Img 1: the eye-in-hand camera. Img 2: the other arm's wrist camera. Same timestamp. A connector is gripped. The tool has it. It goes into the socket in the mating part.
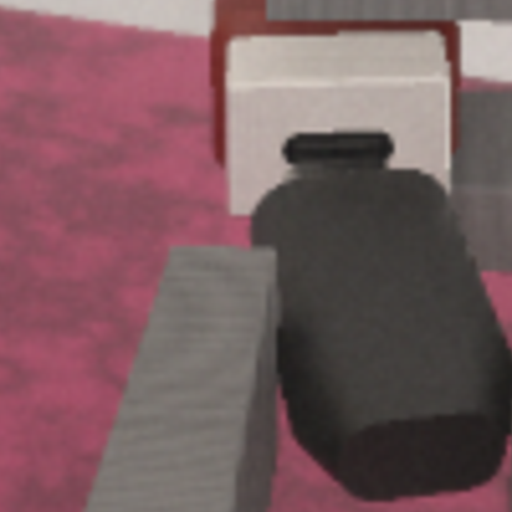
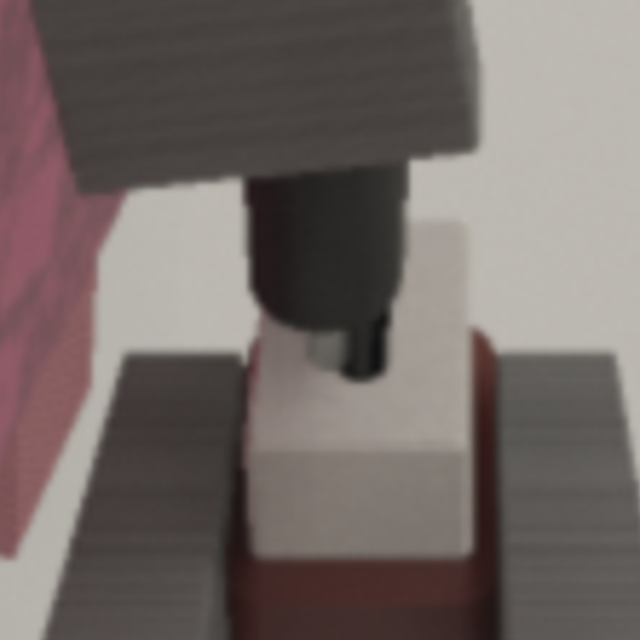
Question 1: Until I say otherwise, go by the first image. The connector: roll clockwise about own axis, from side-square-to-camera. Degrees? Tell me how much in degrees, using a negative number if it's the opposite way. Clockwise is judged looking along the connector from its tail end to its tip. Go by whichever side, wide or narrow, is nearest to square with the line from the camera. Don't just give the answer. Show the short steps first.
Across its tip, its midline runs from (283, 177) to (387, 168)
Square to the camera, that would run from (285, 190) to (386, 155)
So it's rolled about 16° clockwise
So: 16
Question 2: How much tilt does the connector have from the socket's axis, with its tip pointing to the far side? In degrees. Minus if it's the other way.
1
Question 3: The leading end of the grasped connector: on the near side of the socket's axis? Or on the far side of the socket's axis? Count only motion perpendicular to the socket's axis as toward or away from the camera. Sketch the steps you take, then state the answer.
The first image: tip at (335, 172), socket at (338, 148)
The second image: tip at (332, 310), socket at (363, 322)
Let g be the gap along the axis, d the offset away from the first image's camera, and s the offset to the right in the first image
s ≈ -0.3 mm
In the first image it looks 1.8 mm out along the axis: 0.48 g + 0.88 d = 1.8
In the second image it looks 0.7 mm out along the axis: 0.72 g + 0.02 d - 0.69 s = 0.7
Solving: g = 0.6 mm, d = 1.7 mm
So: Far side
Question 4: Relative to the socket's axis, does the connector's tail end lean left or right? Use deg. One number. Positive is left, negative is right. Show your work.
Tip at (335, 172)
30 mm back along its center line: (406, 402)
If it were straight, that would be at (344, 414)
The difference has a component of 62.4 px right
At about 15.8 px/mm, that's 62.4 / 15.8 = 3.9 mm
Its tail end leans asin(3.9 / 30) = 7° that way, so its tip points left
So: -7
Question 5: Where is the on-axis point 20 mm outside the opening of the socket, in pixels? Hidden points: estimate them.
(344, 295)
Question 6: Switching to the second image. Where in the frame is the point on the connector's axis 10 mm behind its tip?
(329, 183)
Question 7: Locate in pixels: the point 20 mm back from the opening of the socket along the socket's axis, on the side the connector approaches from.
(356, 23)
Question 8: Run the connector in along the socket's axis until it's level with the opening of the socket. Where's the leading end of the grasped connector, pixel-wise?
(333, 319)
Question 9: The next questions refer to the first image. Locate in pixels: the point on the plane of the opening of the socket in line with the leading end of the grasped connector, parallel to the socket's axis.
(335, 168)
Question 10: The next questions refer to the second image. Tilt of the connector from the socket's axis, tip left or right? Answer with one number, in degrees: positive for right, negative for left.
0
